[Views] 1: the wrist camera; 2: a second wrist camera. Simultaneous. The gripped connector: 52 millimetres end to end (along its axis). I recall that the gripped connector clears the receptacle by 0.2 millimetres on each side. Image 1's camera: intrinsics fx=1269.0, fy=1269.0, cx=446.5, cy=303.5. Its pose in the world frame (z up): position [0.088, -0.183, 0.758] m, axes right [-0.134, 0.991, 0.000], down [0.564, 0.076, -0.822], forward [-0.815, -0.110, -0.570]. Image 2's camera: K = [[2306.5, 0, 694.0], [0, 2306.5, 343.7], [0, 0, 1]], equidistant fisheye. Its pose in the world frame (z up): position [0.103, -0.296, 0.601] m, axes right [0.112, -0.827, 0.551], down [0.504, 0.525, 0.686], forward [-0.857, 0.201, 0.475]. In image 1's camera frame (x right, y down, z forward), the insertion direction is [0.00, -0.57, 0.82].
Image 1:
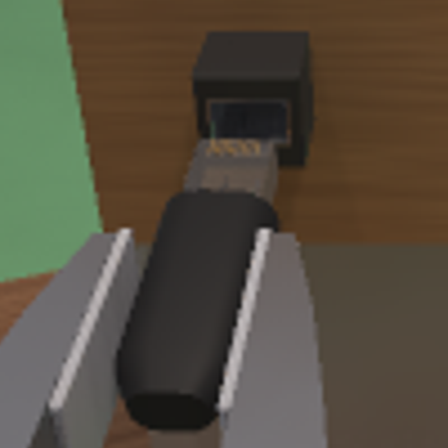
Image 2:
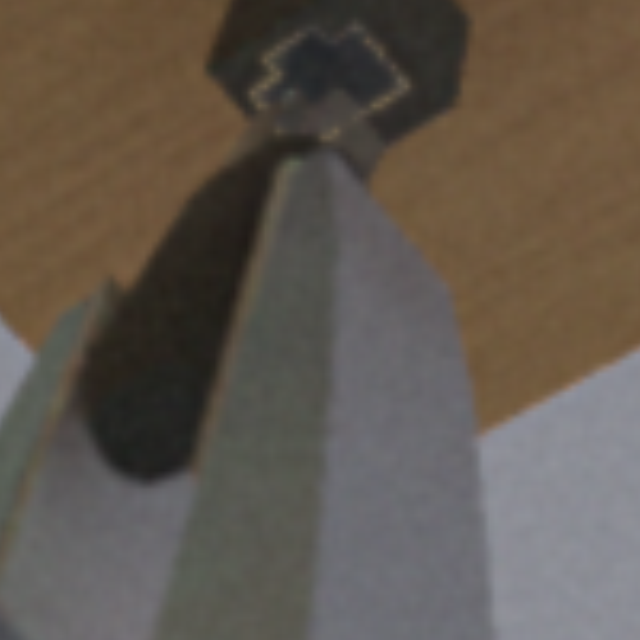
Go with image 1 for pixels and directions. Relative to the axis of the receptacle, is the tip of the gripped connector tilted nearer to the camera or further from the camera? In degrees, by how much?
Nearer, 10°

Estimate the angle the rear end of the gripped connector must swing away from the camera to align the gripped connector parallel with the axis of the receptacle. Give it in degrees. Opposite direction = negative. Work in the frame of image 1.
-10

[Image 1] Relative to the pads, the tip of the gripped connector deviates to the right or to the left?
Right
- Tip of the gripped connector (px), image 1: [239, 155]
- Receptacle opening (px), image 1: [249, 123]
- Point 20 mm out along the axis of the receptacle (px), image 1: [232, 184]
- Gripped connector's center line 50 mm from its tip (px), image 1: [173, 398]
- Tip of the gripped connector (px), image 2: [312, 149]
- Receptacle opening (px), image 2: [329, 89]
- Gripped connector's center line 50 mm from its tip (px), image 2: [169, 409]
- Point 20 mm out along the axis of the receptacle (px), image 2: [297, 202]
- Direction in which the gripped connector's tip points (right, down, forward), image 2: [0.05, -0.43, 0.90]
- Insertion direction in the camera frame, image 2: [0.00, -0.57, 0.82]
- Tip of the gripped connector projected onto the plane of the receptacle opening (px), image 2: [329, 89]
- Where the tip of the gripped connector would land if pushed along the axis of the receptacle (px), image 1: [249, 123]

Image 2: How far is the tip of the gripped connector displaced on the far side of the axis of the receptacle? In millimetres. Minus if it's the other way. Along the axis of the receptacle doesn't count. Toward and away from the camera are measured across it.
-0.1

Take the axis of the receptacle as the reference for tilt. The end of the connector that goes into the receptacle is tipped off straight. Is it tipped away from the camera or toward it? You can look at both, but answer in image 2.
away

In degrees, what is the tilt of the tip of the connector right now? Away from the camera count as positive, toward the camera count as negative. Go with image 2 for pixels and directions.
+8°
